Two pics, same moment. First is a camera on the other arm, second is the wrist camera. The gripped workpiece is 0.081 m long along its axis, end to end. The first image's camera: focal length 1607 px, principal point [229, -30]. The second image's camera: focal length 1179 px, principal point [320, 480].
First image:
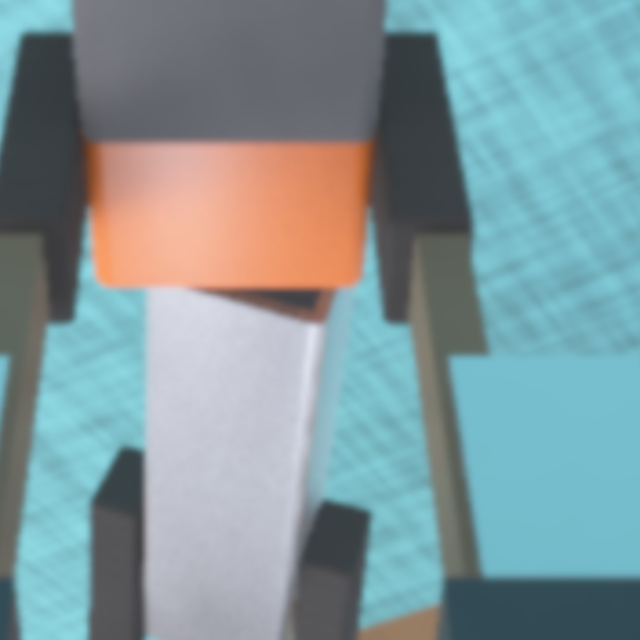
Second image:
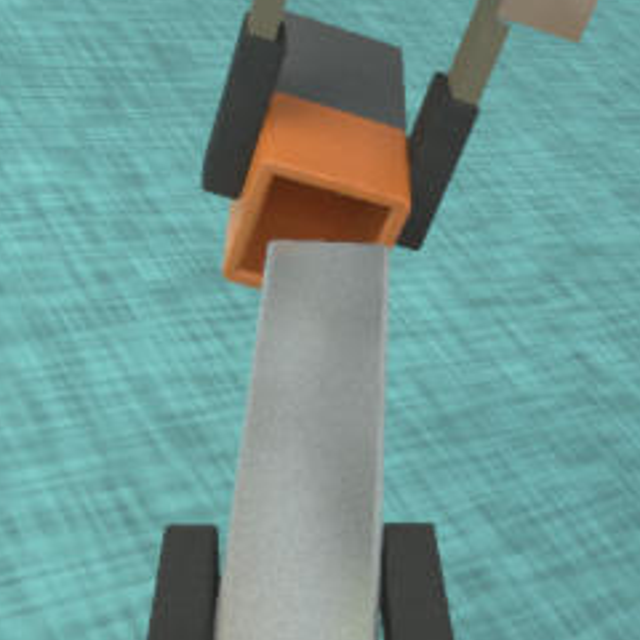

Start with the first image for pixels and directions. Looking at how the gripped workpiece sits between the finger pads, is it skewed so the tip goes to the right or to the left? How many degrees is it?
right, 4 degrees
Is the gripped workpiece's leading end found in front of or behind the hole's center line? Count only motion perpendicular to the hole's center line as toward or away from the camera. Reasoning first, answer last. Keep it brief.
The first image: tip at [260, 230], hole at [229, 186]
The second image: tip at [328, 290], hole at [313, 243]
Let g be the gap along the axis, d the offset away from the first image's camera, and s the offset to the right in the first image
s ≈ 3.3 mm
In the first image it looks 4.7 mm out along the axis: 0.65 g - 0.76 d + 0.01 s = 4.7
In the second image it looks 7.7 mm out along the axis: 0.61 g + 0.77 d + 0.21 s = 7.7
Solving: g = 9.3 mm, d = 1.8 mm
Answer: behind
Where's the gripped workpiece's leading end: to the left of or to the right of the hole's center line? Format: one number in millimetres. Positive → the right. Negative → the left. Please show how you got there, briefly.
Tip at [260, 230], hole at [229, 186]
Gap along the axis ≈ 9.3 mm
Pushed straight in, it lands at [261, 173]
Its miss has a component of 32.1 px to the right
Scale that way ≈ 9.6 px/mm
Offset = 32.1 / 9.6 = 3.3 mm
Answer: 3.3
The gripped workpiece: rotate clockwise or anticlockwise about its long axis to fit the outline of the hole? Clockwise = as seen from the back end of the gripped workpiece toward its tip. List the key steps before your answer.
Across its tip, its midline runs from [173, 206] to [349, 254]
Matched to the hole, that would run from [167, 228] to [352, 232]
So it's rolled about 18° anticlockwise
Answer: clockwise
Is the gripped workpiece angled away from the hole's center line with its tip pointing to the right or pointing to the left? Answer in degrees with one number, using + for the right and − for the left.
2
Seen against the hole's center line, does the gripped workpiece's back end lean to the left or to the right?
left
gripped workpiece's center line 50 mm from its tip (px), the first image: [240, 475]
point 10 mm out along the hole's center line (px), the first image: [229, 247]
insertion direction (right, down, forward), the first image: [0.00, -0.75, -0.66]
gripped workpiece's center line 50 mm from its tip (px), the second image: [309, 520]
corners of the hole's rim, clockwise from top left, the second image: [273, 177], [391, 212], [350, 302], [239, 272]
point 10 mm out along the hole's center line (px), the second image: [312, 280]
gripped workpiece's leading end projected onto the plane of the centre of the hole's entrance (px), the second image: [329, 256]
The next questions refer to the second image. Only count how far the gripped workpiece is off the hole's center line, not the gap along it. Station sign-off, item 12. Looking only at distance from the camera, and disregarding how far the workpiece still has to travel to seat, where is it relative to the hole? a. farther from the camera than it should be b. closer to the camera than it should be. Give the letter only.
a
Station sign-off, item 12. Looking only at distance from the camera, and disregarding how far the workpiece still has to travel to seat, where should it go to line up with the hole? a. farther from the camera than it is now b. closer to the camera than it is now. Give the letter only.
b
